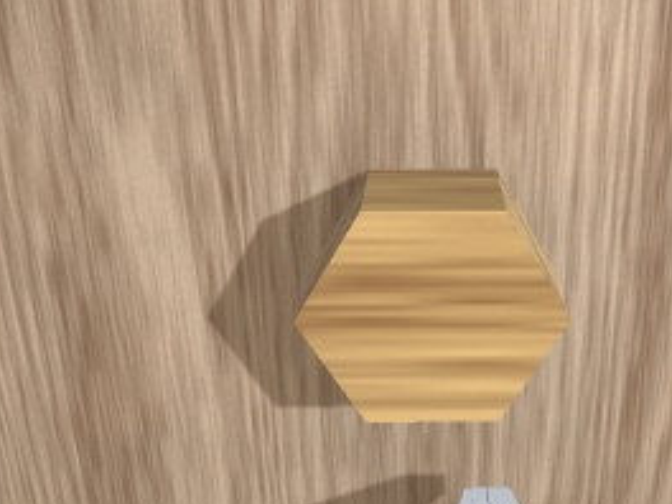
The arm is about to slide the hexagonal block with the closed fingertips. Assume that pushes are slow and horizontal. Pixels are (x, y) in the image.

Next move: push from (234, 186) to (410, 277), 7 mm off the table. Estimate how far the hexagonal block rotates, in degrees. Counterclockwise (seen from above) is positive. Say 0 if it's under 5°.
0

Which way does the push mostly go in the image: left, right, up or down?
right
